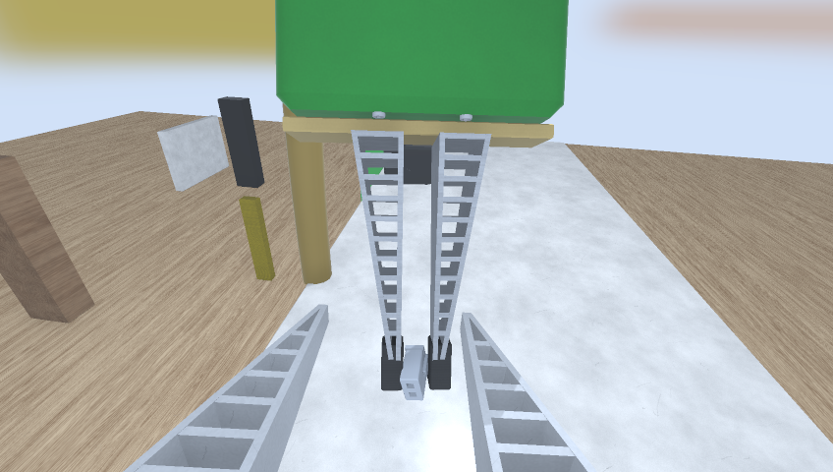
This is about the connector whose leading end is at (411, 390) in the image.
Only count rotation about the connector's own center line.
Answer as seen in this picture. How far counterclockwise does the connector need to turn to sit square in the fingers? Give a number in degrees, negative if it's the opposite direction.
-12
